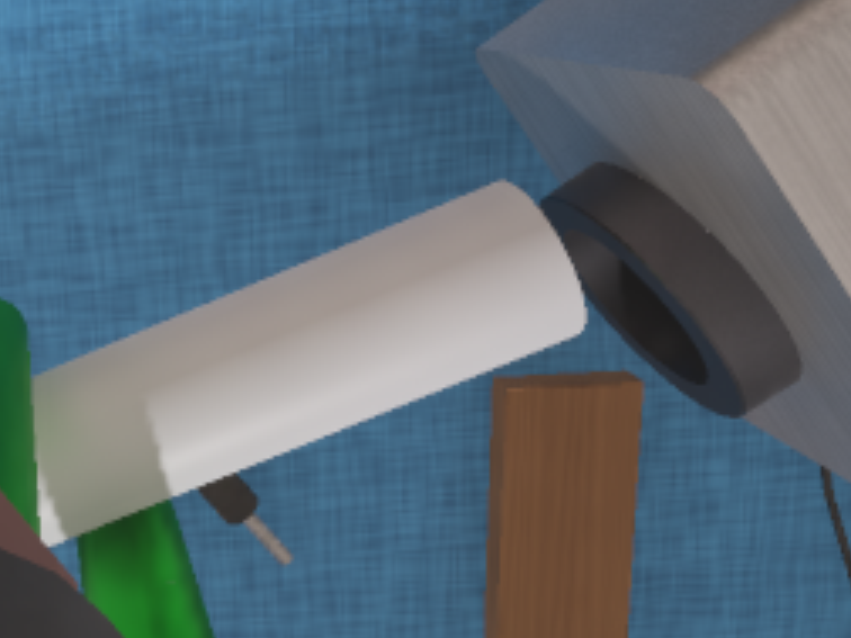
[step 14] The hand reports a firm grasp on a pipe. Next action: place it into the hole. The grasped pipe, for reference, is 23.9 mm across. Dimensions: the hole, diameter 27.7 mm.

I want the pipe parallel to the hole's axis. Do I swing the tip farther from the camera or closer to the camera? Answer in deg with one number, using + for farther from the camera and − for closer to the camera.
-7

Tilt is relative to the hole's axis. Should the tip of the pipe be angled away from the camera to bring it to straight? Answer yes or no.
no

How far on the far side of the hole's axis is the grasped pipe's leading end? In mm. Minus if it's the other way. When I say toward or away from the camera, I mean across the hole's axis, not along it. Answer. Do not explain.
-9.2

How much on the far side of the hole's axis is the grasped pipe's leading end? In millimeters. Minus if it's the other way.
-9.2

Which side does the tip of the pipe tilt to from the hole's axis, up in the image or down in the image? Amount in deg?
12 degrees down

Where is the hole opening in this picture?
[632, 306]

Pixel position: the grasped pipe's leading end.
[535, 257]

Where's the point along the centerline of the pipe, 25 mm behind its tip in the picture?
[369, 325]

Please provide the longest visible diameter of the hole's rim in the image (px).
206

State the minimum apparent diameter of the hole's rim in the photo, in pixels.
47

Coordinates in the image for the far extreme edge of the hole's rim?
[612, 315]

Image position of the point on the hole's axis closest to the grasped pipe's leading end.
[586, 336]

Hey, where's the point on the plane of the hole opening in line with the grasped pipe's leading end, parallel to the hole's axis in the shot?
[582, 225]
